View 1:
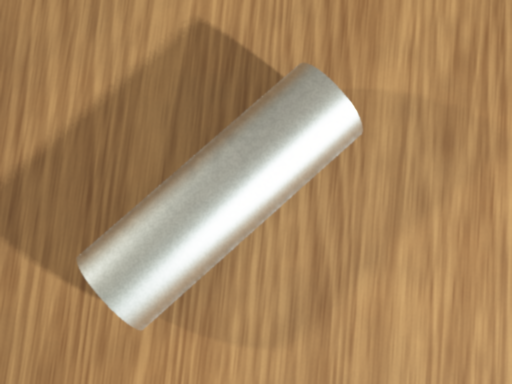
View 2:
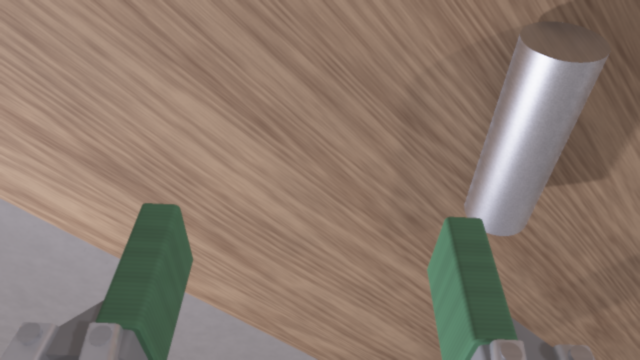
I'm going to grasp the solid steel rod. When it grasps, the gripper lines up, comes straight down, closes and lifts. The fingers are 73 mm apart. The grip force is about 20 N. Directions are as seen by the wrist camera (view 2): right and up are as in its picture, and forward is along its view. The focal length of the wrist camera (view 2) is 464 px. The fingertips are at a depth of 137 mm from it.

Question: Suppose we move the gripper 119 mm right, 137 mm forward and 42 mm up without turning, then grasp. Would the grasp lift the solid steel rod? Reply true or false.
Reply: true

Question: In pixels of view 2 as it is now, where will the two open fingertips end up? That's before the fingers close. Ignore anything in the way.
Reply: [456, 135] and [579, 141]

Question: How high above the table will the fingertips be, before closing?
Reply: 15 mm
